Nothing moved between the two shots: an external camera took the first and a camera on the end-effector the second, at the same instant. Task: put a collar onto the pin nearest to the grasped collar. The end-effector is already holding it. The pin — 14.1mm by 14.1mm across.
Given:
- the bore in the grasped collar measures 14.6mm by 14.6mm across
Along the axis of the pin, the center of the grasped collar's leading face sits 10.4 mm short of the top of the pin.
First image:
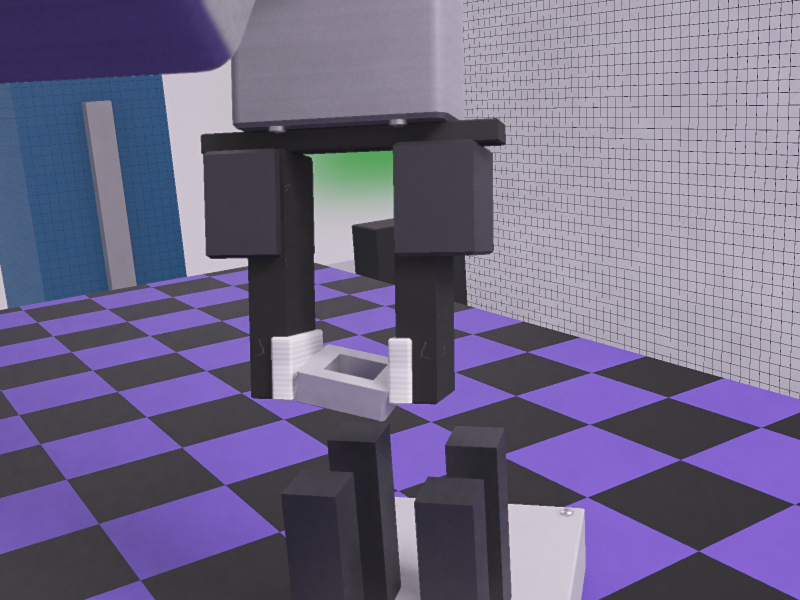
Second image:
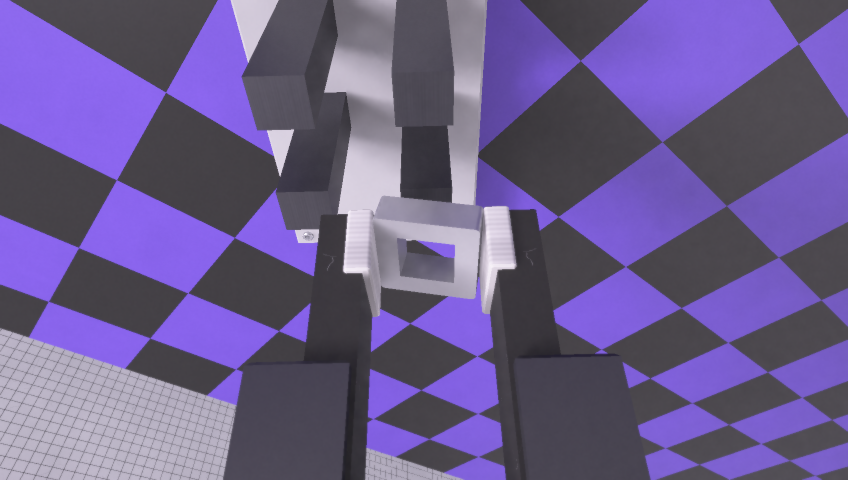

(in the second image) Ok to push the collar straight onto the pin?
Not yet. Tilt the collar's rear end 12° right, pivoting on its leading end. Move the collar 1.3 mm left and 1.1 mm to the near side. Then push it straight on.

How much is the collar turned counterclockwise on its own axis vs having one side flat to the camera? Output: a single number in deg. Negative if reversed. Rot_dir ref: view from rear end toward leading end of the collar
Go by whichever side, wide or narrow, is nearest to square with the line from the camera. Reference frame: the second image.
11
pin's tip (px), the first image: (358, 431)
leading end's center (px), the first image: (352, 395)
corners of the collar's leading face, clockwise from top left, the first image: (292, 401), (324, 371), (408, 390), (383, 422)
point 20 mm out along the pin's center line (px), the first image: (353, 364)
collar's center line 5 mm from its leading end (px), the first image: (354, 379)
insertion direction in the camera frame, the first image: [0.07, 0.97, 0.24]
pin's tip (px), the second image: (426, 208)
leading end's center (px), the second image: (432, 237)
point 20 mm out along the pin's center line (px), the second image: (427, 260)
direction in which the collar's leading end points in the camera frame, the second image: [0.18, -0.71, 0.68]
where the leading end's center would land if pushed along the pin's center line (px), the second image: (431, 210)
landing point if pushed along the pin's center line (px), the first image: (355, 430)

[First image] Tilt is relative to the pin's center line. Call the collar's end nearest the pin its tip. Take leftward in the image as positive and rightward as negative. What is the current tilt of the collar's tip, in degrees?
11°

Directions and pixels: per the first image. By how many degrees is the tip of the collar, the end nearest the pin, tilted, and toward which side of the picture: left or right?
11° to the left
